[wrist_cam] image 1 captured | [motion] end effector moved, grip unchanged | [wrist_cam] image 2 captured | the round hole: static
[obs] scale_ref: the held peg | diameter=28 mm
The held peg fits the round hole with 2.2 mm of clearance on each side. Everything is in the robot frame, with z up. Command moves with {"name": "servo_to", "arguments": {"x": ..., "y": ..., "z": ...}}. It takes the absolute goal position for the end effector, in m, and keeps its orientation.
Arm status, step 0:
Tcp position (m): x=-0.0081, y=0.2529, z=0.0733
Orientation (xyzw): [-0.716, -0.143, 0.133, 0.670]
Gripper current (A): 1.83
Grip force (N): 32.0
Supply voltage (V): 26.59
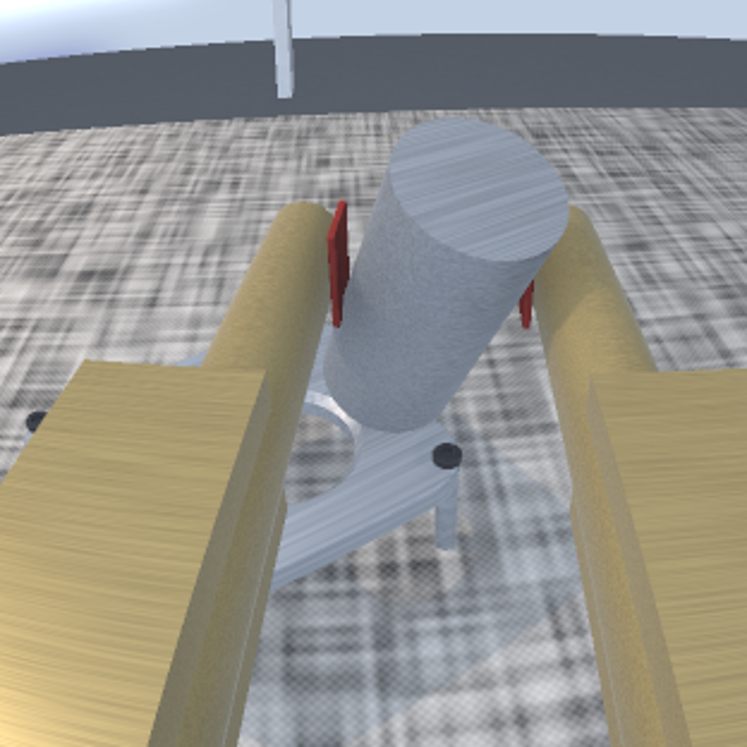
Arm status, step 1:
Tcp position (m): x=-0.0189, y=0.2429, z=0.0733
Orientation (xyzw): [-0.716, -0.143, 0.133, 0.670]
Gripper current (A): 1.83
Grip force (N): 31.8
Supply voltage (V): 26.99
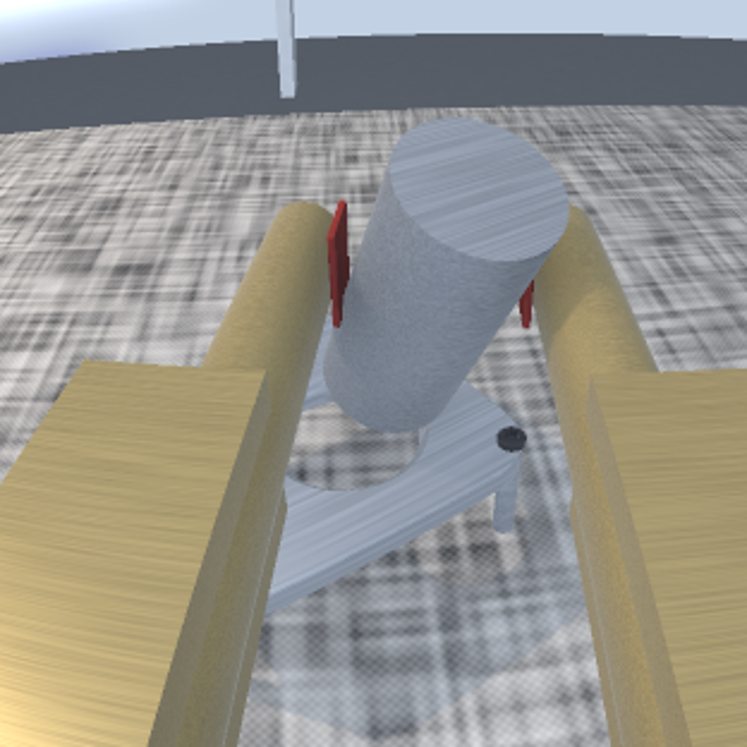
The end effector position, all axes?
x=-0.0189, y=0.2429, z=0.0733

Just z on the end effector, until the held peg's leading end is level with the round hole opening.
{"name": "servo_to", "arguments": {"x": -0.0189, "y": 0.2429, "z": 0.0594}}
